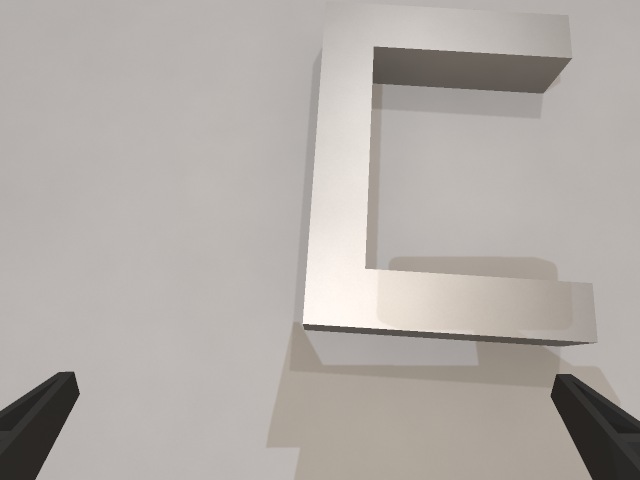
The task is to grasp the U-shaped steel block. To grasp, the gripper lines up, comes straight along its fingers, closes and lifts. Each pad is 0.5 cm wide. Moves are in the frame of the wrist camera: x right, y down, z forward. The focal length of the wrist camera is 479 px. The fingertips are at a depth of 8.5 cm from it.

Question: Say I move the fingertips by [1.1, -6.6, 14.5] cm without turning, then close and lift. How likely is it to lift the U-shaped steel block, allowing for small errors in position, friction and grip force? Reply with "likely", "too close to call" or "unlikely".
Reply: too close to call

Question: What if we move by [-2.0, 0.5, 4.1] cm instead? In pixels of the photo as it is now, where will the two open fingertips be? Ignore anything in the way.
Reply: [79, 356] and [401, 358]
